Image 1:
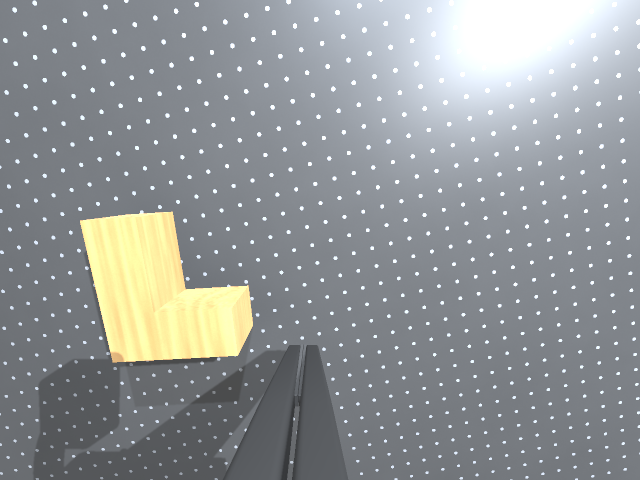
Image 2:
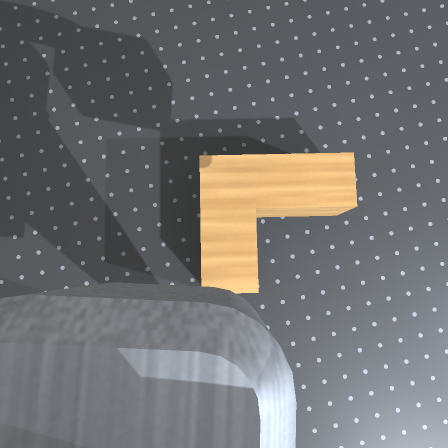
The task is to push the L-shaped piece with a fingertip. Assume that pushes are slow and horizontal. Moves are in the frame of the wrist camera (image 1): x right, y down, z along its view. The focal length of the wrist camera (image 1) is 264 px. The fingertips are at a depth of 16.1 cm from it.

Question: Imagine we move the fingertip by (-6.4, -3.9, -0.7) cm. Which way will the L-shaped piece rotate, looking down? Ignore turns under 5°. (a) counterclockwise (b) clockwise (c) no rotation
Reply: a
